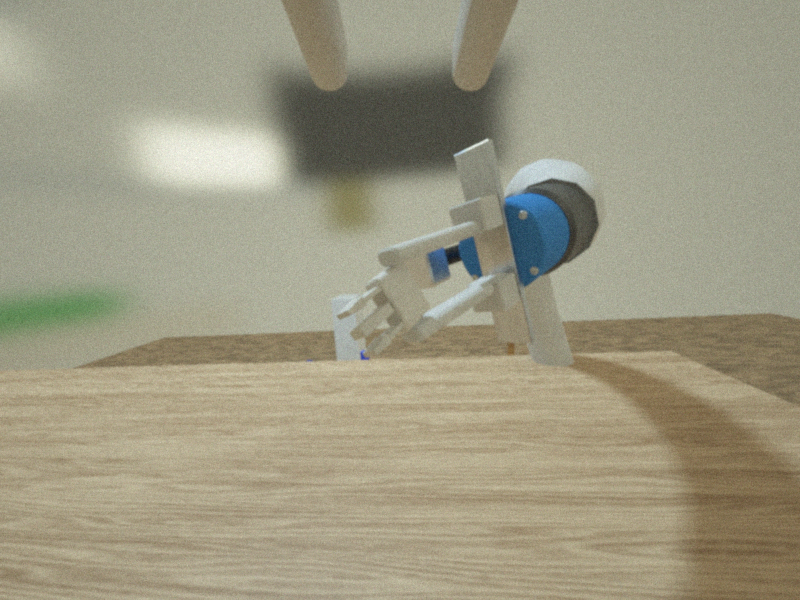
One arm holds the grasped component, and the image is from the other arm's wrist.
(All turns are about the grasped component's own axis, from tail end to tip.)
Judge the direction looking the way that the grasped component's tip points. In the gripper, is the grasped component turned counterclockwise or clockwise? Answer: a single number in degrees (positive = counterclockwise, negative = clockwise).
-12
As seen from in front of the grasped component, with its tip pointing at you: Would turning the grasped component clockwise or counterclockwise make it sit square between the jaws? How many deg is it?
clockwise, 12°
